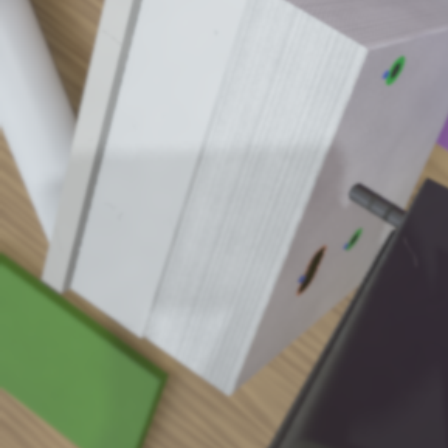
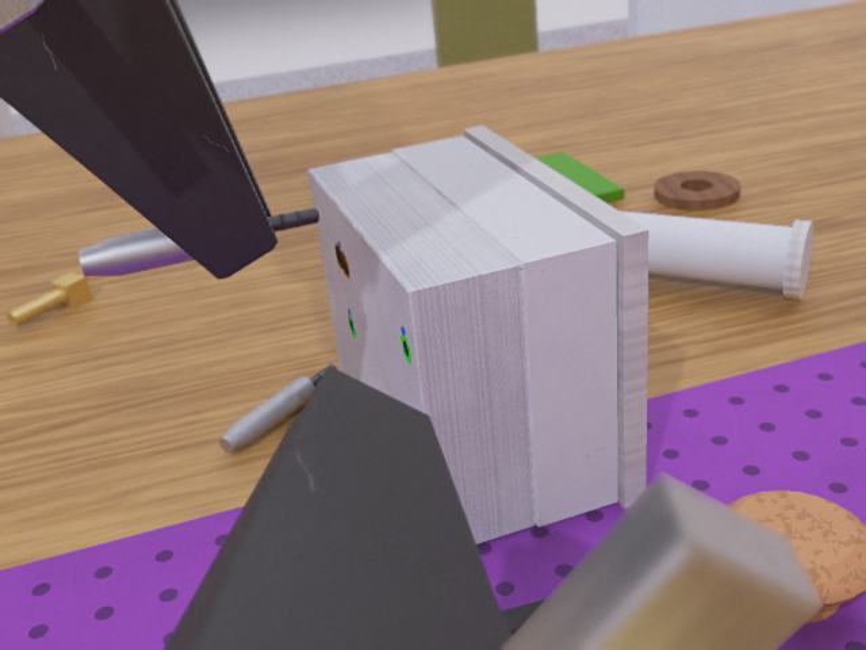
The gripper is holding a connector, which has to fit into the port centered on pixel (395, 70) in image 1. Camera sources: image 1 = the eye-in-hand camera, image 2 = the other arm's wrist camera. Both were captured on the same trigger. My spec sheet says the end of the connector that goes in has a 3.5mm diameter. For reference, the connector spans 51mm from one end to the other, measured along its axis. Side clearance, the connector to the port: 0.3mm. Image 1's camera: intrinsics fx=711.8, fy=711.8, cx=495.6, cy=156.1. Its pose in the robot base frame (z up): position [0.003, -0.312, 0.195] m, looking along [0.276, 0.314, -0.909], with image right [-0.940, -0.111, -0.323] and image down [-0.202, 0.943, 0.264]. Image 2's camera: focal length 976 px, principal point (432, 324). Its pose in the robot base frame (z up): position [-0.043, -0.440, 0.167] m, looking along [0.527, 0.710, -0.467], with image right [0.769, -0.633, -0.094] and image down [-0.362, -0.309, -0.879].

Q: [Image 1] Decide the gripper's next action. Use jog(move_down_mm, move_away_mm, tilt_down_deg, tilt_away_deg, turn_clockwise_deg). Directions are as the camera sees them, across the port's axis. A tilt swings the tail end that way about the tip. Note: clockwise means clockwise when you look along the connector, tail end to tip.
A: jog(-24.1, 24.1, 1, 1, 0)
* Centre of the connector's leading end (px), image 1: (352, 189)
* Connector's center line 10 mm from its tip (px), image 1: (399, 218)
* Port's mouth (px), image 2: (406, 348)
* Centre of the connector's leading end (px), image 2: (318, 214)
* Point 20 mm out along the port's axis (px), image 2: (322, 370)
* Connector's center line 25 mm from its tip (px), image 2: (205, 238)
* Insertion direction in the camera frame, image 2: [0.94, -0.24, 0.26]
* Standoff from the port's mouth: 0.0133 m
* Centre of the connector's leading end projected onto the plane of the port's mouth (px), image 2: (375, 202)
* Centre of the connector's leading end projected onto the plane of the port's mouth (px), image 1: (292, 151)
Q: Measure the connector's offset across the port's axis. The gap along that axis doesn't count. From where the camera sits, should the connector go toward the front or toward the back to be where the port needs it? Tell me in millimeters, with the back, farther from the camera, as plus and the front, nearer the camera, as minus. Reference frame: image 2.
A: +3.8 mm
